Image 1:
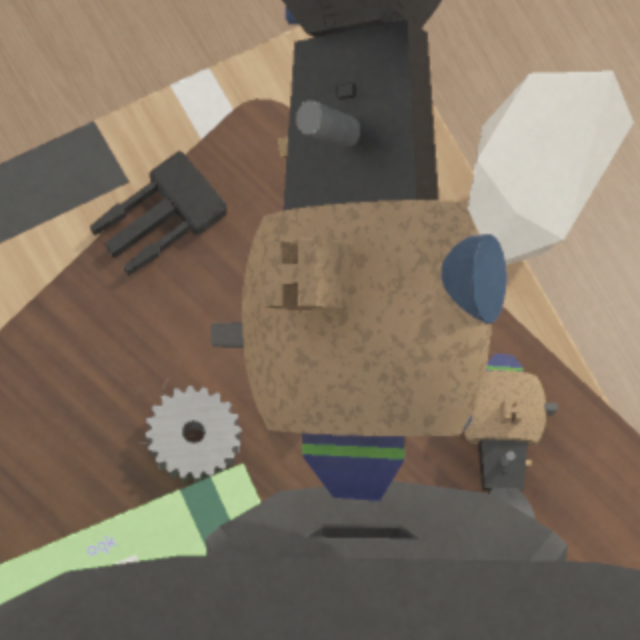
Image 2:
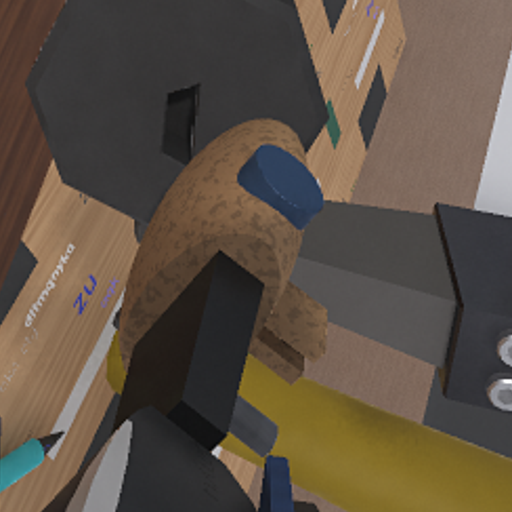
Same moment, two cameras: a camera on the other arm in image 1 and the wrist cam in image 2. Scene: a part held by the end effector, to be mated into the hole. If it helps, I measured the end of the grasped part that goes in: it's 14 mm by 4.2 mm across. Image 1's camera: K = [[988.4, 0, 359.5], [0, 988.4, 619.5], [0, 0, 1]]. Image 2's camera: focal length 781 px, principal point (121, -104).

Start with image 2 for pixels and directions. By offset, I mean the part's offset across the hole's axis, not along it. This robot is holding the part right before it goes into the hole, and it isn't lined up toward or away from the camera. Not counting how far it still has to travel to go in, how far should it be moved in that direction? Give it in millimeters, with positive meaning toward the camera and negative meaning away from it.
+0.8 mm
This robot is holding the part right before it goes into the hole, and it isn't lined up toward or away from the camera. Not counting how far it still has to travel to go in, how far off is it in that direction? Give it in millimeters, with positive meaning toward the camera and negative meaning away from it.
-0.8 mm
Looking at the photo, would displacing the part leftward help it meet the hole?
Yes
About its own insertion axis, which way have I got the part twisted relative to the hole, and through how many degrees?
Clockwise, through 29 degrees.
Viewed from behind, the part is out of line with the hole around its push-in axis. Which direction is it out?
Clockwise
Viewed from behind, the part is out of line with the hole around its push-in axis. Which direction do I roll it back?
Counterclockwise
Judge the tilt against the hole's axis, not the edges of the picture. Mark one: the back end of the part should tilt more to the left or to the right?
right
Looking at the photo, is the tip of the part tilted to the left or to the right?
To the right.
